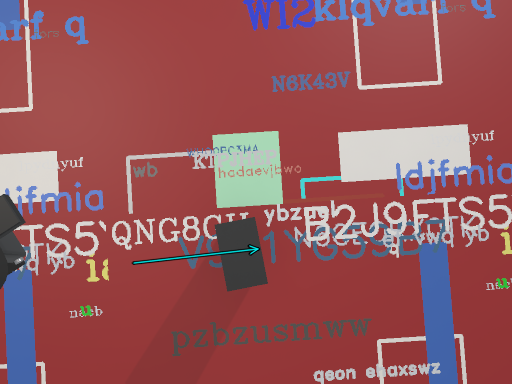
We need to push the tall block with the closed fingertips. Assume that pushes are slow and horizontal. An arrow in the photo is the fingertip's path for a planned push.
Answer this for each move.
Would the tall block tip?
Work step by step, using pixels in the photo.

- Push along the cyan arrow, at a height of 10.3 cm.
Center of mass: [243, 248]
Path: [133, 263] to [257, 248]
The push is 10.3 cm up, and the edge of the base is 1.0 cm past the center of mass.
Tipping takes table friction over about 0.1, and most tables have more.
Answer: Yes
